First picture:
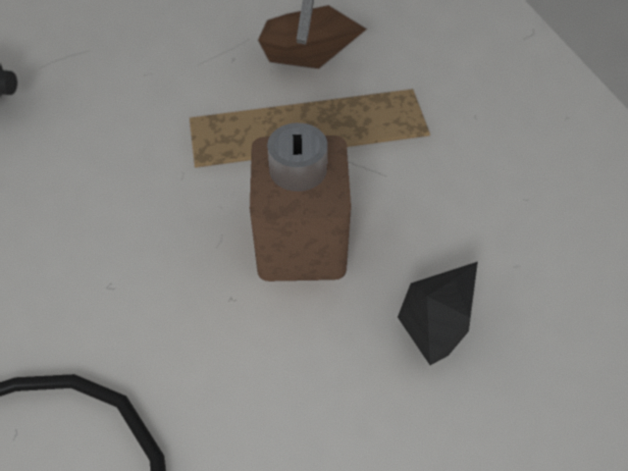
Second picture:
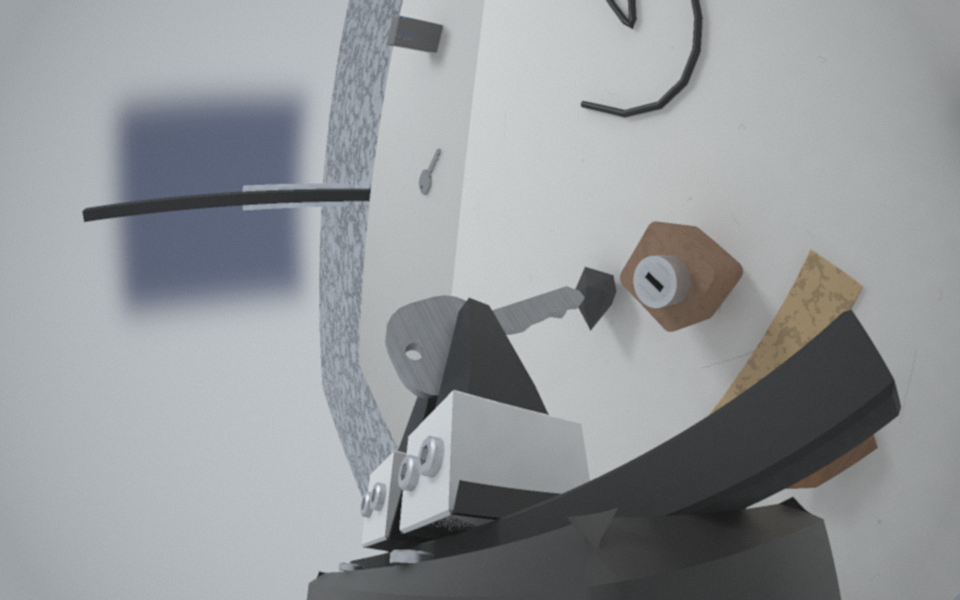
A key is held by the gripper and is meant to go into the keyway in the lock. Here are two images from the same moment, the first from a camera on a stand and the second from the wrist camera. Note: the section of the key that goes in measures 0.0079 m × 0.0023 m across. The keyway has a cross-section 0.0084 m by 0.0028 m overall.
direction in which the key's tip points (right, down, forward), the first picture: [-0.15, 0.63, 0.76]
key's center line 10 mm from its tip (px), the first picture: (307, 7)
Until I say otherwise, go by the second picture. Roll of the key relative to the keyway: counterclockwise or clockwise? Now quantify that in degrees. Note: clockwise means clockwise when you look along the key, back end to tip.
clockwise, 11°
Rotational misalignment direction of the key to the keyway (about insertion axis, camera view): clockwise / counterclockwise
clockwise
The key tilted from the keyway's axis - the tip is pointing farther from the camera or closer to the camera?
closer
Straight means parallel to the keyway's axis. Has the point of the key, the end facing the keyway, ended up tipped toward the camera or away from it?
Toward the camera
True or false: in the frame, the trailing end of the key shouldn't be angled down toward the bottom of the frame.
True
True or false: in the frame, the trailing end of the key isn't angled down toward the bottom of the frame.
False
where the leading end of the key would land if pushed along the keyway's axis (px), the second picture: (651, 286)
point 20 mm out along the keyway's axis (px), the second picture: (622, 286)
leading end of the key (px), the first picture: (302, 41)
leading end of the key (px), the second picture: (580, 296)
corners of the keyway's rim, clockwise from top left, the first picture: (292, 134), (301, 134), (302, 154), (292, 155)
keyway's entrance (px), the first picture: (297, 144)
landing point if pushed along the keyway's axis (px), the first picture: (303, 143)
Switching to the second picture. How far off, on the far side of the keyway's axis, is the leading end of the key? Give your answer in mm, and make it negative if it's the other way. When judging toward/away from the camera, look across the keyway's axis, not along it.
1
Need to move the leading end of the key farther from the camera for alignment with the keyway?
no
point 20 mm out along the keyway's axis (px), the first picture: (296, 95)
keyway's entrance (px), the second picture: (654, 281)
